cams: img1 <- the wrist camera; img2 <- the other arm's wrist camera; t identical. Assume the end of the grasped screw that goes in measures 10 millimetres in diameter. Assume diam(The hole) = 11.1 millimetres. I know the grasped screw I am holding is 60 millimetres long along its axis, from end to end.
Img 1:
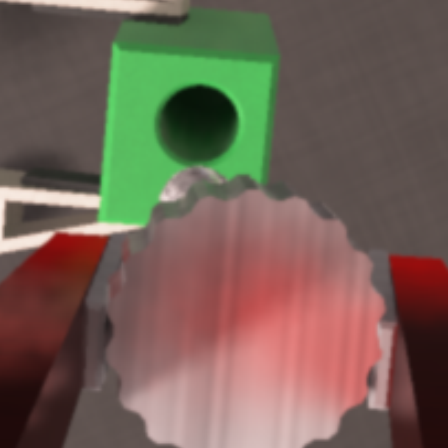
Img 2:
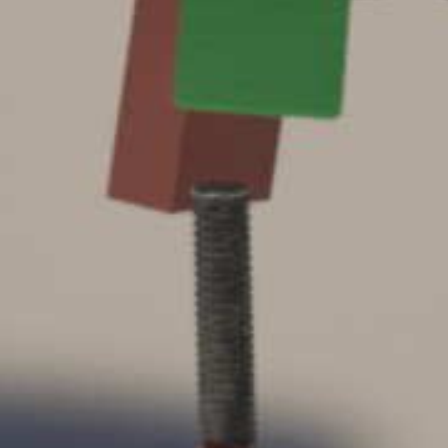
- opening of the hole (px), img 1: [199, 124]
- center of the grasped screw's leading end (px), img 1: [197, 203]
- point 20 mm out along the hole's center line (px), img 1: [197, 160]
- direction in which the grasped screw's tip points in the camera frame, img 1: [-0.18, -0.02, 0.98]
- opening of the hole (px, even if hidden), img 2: [271, 111]
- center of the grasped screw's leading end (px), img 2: [220, 187]
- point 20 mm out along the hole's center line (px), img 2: [261, 231]
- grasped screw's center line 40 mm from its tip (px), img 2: [227, 419]
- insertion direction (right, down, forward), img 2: [0.08, -1.00, -0.02]
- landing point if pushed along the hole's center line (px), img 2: [226, 107]
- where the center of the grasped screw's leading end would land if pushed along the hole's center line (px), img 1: [198, 176]
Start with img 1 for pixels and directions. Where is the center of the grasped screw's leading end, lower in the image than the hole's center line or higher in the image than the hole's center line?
lower
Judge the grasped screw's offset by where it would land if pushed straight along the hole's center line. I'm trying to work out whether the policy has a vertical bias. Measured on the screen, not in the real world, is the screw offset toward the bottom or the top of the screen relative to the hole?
Bottom
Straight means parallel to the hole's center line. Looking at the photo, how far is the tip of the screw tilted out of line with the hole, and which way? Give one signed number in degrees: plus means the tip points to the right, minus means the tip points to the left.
-5°
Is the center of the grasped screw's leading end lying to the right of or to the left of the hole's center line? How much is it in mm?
0 mm
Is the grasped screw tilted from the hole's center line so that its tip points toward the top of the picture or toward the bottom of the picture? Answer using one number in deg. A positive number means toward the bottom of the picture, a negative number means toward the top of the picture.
5
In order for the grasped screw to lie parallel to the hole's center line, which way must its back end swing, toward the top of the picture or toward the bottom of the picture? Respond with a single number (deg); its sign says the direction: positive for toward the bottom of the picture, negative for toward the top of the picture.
5
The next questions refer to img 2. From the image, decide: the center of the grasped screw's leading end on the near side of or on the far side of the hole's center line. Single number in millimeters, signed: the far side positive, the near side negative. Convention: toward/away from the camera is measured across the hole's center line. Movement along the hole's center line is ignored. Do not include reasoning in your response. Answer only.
0
